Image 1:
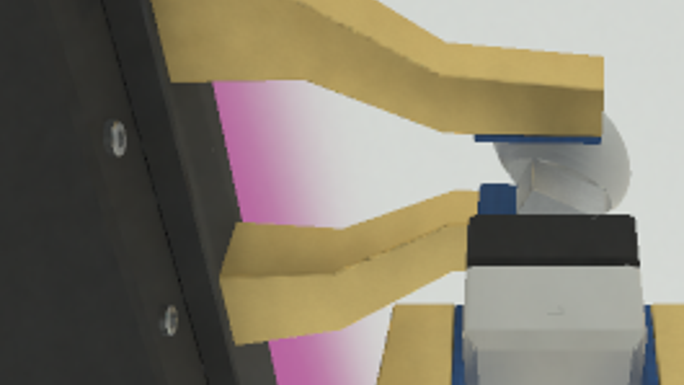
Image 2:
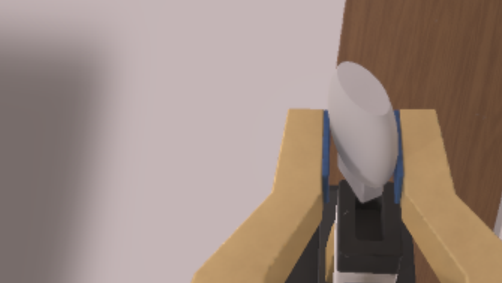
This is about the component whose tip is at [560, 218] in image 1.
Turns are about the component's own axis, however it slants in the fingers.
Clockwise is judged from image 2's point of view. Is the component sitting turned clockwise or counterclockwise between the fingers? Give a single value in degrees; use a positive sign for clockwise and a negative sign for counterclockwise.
-27

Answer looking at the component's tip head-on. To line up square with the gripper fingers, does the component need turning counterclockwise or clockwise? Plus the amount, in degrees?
27° counterclockwise
